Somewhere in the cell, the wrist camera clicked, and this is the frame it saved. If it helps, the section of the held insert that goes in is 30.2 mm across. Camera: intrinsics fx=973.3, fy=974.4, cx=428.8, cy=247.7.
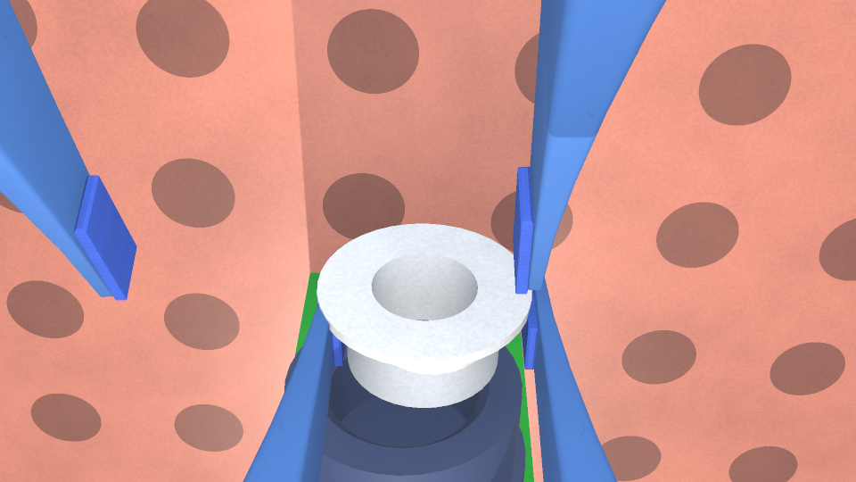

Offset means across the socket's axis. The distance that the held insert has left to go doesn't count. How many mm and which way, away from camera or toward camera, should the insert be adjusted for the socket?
3.3 mm toward the camera.
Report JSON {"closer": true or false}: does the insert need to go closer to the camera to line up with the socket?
{"closer": true}
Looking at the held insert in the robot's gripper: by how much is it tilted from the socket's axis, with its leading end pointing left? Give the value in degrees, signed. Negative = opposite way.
1
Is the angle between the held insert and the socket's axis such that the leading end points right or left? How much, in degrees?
1 degree left
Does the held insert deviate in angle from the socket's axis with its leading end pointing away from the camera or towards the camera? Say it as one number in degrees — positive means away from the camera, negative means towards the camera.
0
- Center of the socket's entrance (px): (403, 382)
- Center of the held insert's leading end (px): (422, 353)
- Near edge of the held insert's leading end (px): (423, 407)
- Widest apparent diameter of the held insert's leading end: 150 px
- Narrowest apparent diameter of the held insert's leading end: 103 px
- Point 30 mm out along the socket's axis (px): (402, 264)
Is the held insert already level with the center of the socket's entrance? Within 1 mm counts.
No
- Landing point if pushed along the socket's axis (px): (422, 370)
